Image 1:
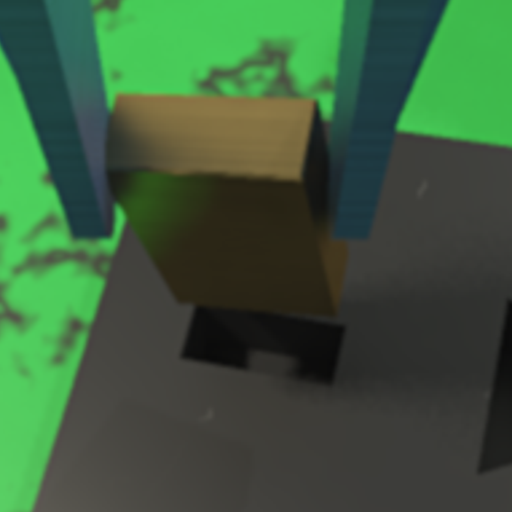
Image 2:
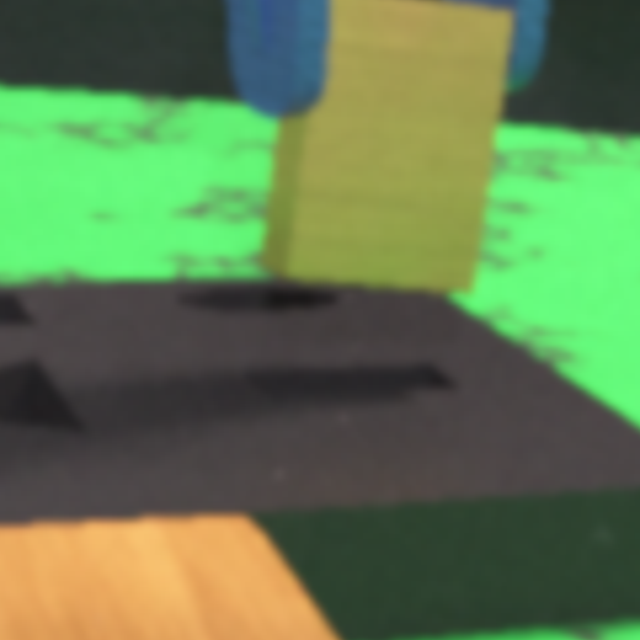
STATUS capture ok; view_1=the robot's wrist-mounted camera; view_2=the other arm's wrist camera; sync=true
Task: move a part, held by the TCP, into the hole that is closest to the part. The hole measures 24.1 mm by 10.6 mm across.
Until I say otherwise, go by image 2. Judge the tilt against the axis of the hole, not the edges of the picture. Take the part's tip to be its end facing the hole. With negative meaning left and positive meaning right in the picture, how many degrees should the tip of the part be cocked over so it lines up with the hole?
4°
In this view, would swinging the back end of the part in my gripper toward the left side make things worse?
No
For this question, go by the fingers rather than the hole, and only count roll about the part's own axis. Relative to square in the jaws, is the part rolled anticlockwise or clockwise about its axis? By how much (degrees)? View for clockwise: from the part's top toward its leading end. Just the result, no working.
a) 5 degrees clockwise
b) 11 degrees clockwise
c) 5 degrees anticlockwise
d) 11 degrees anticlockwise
b
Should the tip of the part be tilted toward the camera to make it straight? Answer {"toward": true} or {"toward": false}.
{"toward": false}
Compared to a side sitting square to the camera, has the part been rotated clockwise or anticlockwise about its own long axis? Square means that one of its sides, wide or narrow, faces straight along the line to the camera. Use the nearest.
anticlockwise
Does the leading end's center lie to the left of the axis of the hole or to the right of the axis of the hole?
right
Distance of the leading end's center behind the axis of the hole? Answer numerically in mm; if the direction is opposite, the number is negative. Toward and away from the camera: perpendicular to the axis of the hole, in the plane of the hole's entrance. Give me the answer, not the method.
-3.0
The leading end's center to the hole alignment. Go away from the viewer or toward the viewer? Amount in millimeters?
away, 3.0 mm
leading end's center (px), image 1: (262, 280)
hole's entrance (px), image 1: (262, 342)
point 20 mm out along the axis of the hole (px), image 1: (254, 271)
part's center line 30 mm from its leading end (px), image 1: (212, 152)
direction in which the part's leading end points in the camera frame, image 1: [0.20, 0.25, 0.95]
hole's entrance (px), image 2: (351, 379)
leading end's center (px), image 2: (366, 281)
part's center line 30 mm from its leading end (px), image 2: (400, 24)
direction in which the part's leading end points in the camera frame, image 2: [-0.13, 0.97, 0.20]
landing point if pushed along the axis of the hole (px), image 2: (360, 386)
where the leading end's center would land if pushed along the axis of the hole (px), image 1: (267, 324)
